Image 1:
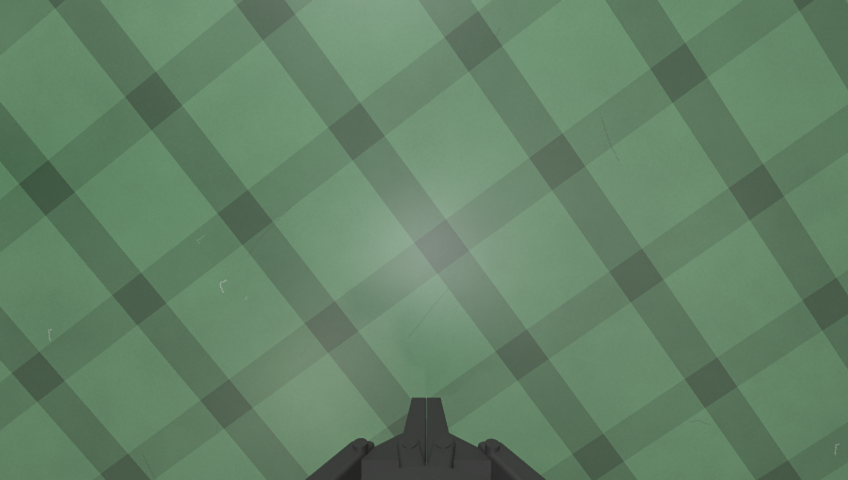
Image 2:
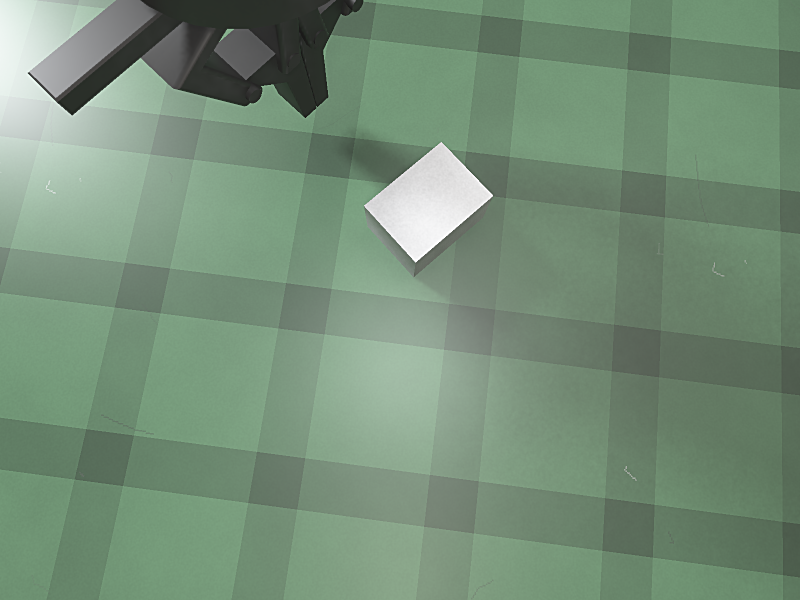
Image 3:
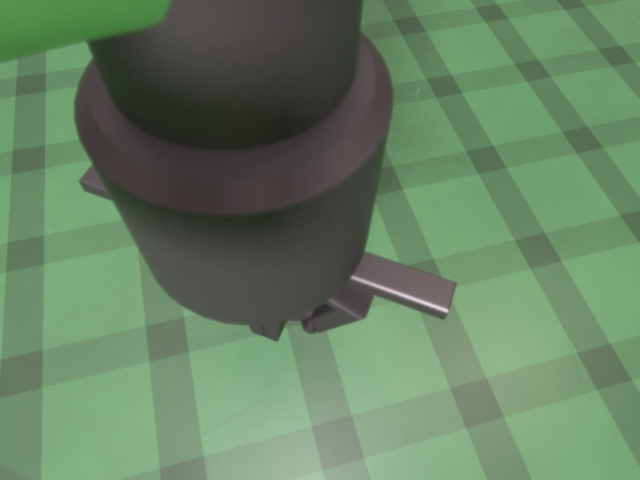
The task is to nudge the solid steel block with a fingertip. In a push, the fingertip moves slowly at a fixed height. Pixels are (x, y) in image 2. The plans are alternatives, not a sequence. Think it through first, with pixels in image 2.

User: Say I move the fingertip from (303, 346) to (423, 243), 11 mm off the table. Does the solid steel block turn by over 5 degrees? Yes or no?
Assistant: Center of mass: (426, 212)
Looking along the push, its line passes 8 mm right of the center of mass.
Pushing on the right turns it counterclockwise.
Answer: Yes

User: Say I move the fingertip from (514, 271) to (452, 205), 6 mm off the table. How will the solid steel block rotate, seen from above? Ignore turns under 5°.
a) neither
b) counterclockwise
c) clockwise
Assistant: Center of mass: (426, 212)
Looking along the push, its line passes 10 mm right of the center of mass.
Pushing on the right turns it counterclockwise.
Answer: b
